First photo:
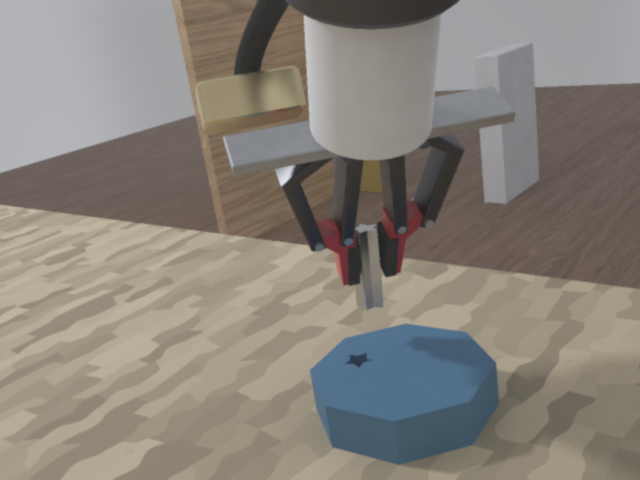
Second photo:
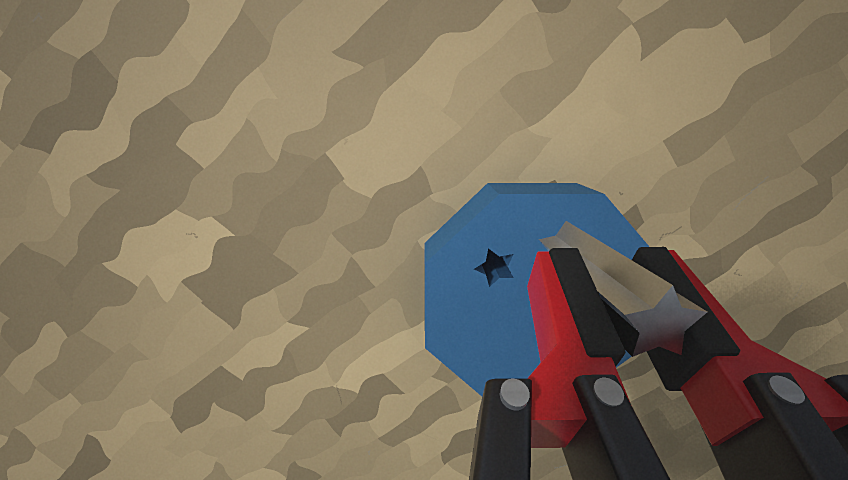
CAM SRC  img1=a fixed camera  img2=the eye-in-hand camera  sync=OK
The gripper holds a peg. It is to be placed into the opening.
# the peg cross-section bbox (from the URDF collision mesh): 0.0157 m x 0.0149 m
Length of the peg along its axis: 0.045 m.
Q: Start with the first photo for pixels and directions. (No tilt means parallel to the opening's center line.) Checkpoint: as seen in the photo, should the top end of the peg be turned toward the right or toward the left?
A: left

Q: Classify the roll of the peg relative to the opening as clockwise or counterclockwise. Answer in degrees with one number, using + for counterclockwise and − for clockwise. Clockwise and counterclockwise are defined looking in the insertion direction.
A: -22

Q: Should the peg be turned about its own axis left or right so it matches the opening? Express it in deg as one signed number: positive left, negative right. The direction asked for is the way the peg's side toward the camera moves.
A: -22

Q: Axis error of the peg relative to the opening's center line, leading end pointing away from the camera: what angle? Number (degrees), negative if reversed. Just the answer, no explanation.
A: -1

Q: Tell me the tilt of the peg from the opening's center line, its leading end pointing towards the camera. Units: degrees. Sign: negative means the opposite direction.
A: 1

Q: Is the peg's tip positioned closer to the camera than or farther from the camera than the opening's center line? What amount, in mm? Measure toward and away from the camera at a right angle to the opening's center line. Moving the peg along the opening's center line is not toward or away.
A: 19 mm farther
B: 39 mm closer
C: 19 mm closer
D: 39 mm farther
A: A

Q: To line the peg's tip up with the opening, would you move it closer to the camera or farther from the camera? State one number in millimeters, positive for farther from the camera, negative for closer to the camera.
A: -19
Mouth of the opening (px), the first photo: (358, 359)
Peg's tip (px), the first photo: (371, 304)
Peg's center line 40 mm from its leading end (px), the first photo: (365, 236)
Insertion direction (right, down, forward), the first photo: [0.15, 0.93, 0.33]
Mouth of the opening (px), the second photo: (495, 267)
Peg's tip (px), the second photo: (563, 246)
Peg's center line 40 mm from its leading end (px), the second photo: (647, 312)
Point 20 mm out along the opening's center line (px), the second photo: (507, 291)
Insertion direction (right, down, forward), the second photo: [0.00, -0.31, 0.95]
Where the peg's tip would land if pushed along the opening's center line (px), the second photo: (539, 226)
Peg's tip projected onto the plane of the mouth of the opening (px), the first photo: (376, 340)
